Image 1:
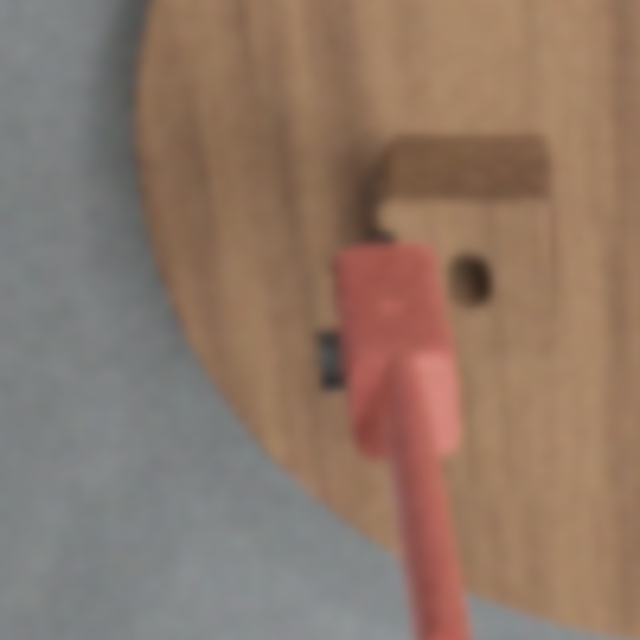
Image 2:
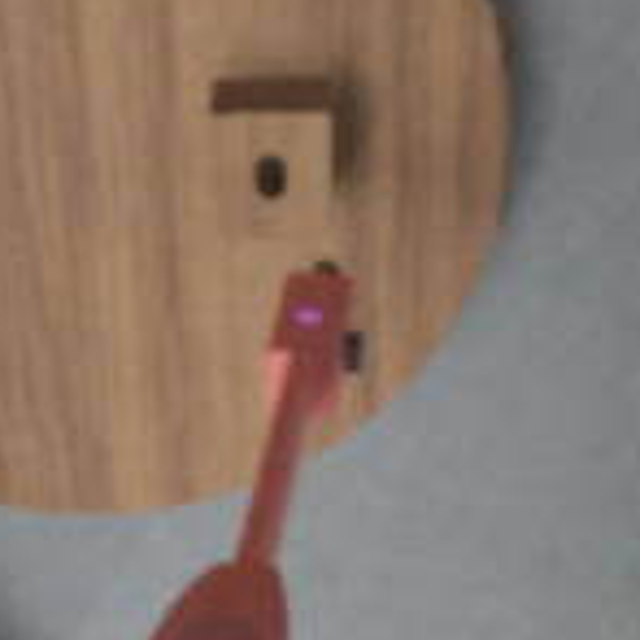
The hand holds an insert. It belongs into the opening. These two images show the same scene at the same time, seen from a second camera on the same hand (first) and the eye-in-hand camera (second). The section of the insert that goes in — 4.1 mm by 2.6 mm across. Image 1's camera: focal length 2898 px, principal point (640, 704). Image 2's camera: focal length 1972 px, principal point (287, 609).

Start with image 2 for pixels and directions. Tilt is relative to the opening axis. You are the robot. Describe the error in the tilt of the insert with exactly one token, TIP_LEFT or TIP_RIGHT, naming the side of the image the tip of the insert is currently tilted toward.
TIP_RIGHT
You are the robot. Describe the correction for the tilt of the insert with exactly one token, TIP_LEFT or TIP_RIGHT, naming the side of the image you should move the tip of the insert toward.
TIP_LEFT
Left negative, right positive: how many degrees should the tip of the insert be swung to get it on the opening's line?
-9°
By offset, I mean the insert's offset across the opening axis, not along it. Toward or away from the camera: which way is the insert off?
Away from the camera
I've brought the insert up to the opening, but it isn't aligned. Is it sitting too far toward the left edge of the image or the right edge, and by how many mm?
The right edge, 4.9 mm
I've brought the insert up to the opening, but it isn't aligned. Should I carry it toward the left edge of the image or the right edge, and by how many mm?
The left edge, 4.9 mm
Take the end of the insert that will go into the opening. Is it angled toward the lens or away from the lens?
Toward the lens
